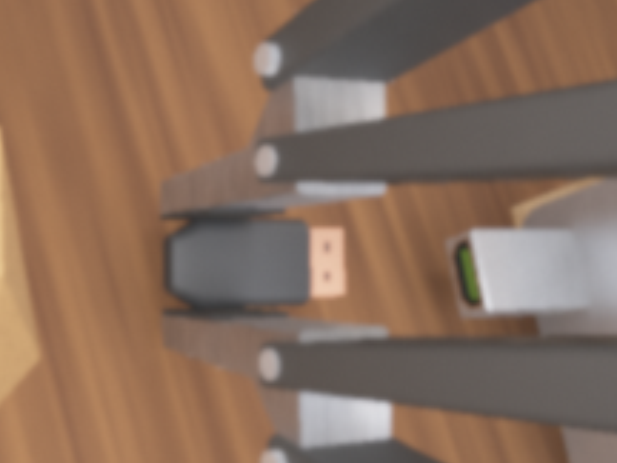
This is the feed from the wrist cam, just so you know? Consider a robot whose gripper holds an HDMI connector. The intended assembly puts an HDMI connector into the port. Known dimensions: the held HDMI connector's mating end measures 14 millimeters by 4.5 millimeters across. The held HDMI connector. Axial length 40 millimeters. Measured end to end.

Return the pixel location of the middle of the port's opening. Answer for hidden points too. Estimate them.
(465, 274)
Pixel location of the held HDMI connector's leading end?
(337, 261)
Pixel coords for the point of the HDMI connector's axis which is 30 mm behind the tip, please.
(212, 263)
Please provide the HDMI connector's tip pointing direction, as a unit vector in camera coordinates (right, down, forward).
[0.94, -0.02, 0.35]
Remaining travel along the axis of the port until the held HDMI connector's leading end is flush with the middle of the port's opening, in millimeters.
33 mm
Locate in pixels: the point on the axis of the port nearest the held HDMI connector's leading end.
(345, 277)
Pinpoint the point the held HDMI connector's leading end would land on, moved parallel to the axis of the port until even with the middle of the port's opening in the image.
(457, 259)
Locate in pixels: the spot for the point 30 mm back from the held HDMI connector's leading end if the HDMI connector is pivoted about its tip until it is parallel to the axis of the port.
(212, 263)
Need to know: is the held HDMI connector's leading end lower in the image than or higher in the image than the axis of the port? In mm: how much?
higher, 3 mm
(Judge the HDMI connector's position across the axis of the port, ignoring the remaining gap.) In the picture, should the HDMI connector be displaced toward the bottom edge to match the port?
Yes
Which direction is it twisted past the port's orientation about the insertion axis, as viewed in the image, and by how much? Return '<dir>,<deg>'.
clockwise,14
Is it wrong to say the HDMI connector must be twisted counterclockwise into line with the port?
No
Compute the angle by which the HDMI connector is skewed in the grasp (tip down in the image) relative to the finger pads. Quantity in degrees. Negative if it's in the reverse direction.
0
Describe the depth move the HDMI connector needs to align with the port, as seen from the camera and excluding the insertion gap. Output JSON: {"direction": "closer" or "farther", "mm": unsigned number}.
{"direction": "closer", "mm": 2}
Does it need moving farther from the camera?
No.
